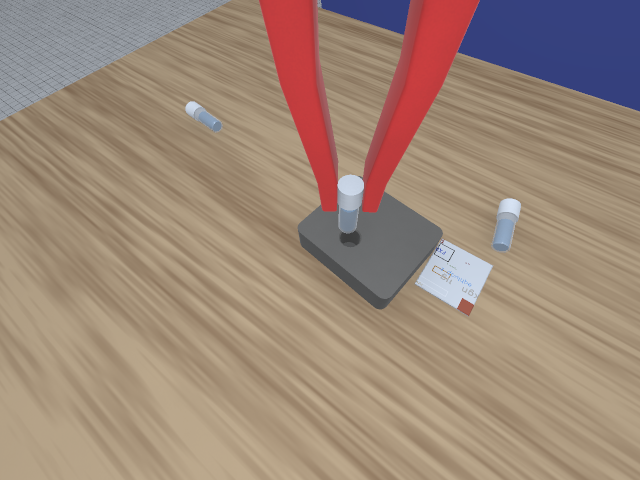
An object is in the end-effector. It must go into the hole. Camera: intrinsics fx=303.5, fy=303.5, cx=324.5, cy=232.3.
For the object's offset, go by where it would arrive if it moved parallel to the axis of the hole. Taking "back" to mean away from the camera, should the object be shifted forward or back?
forward
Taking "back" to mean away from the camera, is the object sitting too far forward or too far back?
too far back
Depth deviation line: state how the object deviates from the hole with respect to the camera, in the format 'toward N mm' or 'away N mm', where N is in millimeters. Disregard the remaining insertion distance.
away 2.6 mm
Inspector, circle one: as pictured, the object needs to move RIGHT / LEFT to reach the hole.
Right
